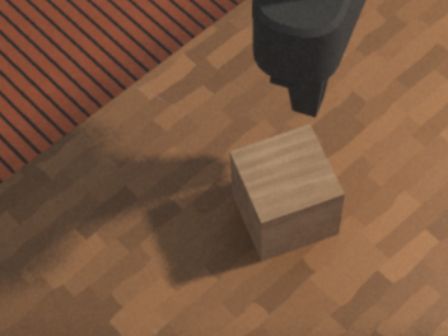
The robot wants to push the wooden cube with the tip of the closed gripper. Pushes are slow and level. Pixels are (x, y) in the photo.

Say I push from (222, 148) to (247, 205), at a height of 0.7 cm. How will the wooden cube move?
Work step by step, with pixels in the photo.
In the photo, it goes mostly down.
The center of mass is at (285, 193). Projected to the push's height, it's at (285, 209).
The push's line passes left of the center of mass.
Pushing down, left of the center of mass, turns it counterclockwise.
Answer: It slides, and turns counterclockwise by about 35° (seen from above).
